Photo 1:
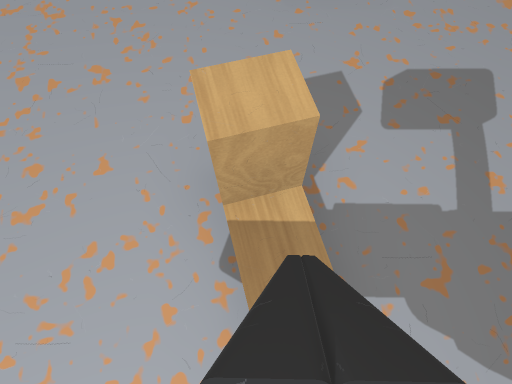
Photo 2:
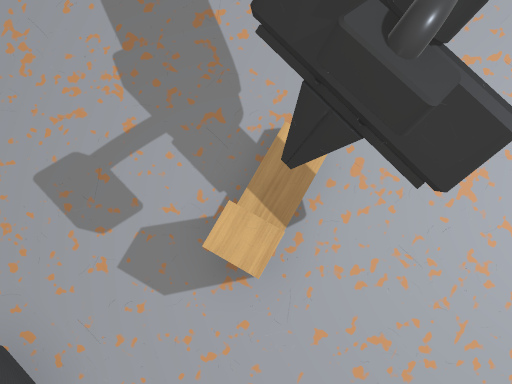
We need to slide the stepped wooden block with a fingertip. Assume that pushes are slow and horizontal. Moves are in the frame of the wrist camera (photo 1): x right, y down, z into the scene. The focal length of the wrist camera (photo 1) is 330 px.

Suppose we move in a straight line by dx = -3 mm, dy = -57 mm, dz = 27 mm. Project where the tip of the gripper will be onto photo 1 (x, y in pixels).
[283, 115]

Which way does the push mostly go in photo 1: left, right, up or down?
up

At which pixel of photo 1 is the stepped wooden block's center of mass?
[264, 192]

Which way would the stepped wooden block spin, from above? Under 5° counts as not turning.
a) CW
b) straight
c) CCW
c
